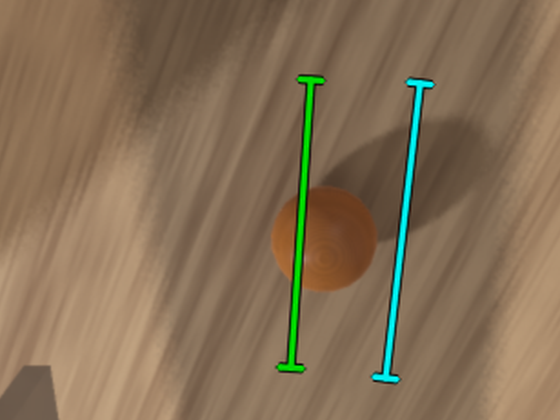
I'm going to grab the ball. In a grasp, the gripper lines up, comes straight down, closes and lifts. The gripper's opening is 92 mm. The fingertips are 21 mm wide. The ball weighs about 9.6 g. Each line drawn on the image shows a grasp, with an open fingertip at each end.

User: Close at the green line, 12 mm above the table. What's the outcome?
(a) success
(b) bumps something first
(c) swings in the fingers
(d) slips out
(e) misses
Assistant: a
